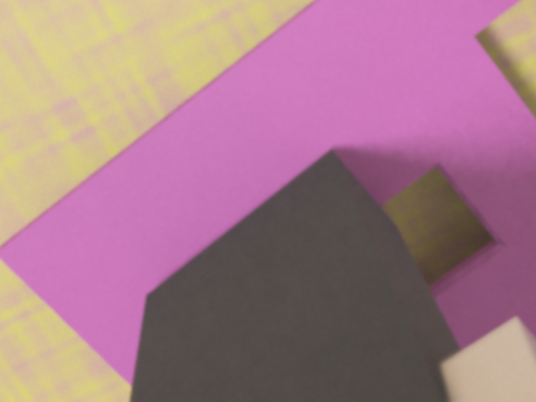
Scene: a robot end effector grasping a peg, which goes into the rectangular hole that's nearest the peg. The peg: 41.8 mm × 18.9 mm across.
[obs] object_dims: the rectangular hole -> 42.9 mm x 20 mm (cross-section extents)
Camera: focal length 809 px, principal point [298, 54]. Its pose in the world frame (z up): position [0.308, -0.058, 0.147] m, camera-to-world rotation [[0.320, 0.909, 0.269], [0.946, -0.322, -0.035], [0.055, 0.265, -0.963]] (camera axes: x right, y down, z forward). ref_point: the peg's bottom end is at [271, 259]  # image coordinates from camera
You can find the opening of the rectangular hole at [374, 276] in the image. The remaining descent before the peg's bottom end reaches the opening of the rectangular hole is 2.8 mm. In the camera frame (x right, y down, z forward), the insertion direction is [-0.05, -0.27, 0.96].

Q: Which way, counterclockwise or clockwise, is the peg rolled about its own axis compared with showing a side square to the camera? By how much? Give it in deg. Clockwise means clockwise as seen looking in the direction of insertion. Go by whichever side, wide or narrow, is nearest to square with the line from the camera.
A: Counterclockwise, 31°
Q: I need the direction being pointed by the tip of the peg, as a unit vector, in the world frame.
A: [0.03, -0.06, -1.00]
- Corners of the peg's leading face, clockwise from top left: [146, 295], [331, 148], [396, 225], [215, 366]
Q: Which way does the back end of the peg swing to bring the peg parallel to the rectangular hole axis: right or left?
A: Left
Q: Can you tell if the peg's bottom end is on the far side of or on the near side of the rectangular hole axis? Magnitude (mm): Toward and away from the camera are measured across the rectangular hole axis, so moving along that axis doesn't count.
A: Near side, 8 mm
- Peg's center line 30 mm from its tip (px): [286, 357]
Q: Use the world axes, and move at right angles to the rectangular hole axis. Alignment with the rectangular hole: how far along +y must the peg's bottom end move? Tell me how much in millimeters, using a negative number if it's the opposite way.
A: 16
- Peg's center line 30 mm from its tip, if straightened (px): [276, 367]
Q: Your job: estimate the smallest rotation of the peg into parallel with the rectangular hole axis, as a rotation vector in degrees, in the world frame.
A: [4, 2, 0]
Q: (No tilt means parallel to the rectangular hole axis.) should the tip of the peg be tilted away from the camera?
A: no
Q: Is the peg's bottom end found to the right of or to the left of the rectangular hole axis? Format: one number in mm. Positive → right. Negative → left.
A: -18
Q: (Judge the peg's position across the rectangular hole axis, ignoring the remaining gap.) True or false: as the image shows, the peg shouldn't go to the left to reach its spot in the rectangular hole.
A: True
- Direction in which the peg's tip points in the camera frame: [-0.10, -0.22, 0.97]
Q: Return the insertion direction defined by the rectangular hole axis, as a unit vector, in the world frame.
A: [0.00, 0.00, -1.00]
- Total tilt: 4°
